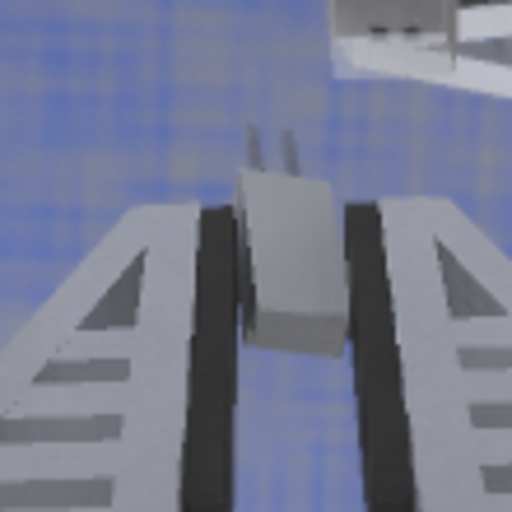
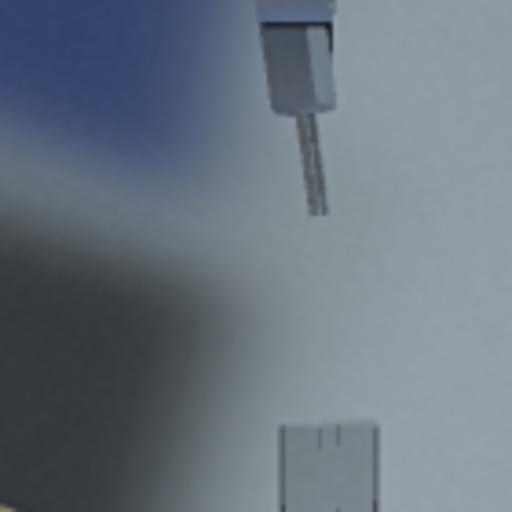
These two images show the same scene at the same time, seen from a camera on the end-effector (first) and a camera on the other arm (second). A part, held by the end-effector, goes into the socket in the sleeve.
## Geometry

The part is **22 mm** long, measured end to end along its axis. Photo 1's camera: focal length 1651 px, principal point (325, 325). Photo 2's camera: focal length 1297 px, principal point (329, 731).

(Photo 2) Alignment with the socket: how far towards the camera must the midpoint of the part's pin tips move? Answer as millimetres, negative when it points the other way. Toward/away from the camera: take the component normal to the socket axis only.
10
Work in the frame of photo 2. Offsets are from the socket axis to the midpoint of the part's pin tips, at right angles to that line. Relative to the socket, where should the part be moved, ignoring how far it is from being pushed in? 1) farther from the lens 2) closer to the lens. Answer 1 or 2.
2
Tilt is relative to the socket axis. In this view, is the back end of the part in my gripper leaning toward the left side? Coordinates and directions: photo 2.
Yes
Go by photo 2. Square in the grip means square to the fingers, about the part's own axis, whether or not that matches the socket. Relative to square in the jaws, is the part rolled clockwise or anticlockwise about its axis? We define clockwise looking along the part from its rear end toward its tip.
Clockwise
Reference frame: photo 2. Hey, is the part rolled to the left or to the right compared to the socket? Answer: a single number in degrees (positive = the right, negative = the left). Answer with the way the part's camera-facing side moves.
-16
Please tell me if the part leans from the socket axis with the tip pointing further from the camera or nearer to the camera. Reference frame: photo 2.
Further
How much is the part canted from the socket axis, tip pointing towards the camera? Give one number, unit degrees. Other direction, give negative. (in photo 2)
-4
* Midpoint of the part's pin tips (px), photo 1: (268, 132)
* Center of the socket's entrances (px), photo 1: (395, 35)
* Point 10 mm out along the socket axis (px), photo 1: (404, 87)
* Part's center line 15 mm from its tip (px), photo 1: (289, 264)
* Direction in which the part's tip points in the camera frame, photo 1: [-0.11, -0.64, 0.76]
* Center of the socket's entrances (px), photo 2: (329, 421)
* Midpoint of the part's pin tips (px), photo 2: (320, 215)
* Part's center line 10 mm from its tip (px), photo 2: (300, 75)
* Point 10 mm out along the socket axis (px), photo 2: (329, 279)
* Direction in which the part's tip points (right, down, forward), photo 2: [0.15, 0.92, 0.35]
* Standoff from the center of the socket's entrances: 15 mm
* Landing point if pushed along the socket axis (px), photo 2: (320, 415)
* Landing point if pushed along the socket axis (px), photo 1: (268, 47)
